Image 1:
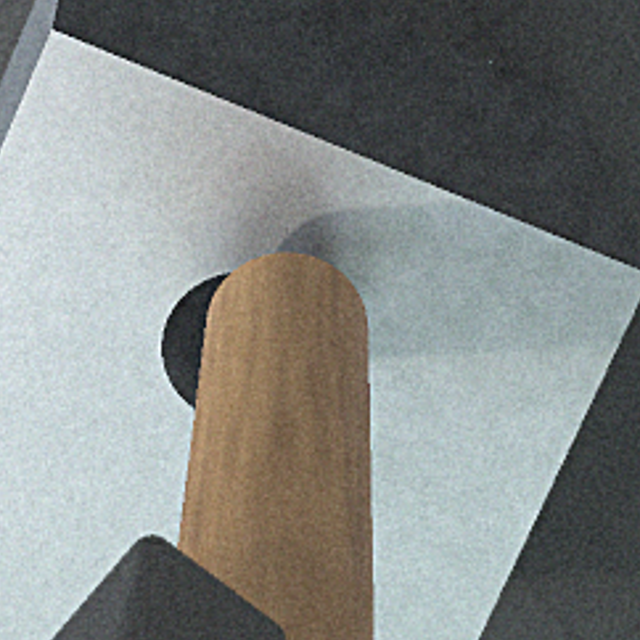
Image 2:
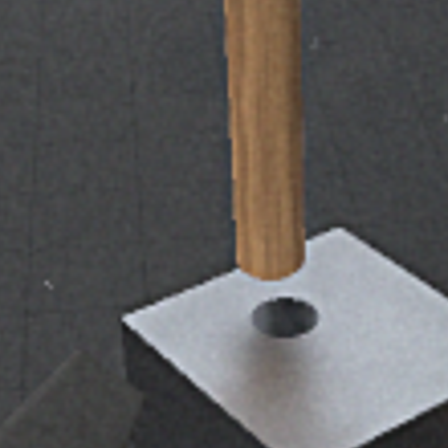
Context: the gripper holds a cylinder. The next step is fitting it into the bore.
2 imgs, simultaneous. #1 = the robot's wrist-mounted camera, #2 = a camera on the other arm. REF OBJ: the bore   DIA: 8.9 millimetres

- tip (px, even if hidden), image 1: (287, 323)
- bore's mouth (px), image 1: (241, 348)
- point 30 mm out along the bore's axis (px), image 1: (247, 570)
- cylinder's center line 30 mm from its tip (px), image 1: (274, 559)
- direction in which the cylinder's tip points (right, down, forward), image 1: [0.04, -0.23, 0.97]
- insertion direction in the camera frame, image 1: [-0.01, -0.21, 0.98]
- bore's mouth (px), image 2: (284, 317)
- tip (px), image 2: (271, 265)
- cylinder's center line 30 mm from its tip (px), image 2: (264, 57)
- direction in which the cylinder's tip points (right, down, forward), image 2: [0.00, 0.82, 0.58]
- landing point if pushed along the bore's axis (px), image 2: (271, 300)
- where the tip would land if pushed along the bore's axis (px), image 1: (285, 290)

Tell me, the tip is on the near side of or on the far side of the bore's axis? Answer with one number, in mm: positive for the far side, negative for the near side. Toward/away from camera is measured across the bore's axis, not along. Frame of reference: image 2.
3.8

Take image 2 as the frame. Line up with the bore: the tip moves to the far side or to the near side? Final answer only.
near side

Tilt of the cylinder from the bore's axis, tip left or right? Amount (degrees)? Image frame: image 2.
right, 1 deg

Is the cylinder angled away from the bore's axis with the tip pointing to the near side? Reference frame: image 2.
no

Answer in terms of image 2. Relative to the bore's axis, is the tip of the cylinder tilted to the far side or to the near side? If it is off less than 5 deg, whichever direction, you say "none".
none
